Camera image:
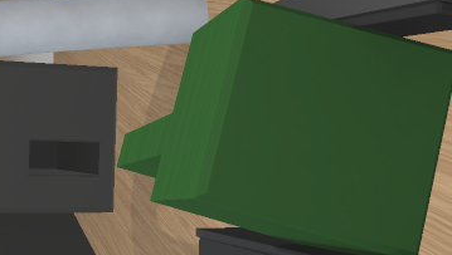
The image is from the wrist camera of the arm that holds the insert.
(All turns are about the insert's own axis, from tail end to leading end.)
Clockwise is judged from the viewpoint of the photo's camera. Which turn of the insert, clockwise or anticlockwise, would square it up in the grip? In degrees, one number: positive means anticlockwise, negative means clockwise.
15

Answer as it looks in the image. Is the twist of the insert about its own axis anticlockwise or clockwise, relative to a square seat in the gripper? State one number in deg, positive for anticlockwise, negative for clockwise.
-15

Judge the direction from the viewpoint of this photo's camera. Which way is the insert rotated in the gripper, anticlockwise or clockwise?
clockwise

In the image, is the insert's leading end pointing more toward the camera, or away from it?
away

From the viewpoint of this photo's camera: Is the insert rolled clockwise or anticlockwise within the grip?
clockwise
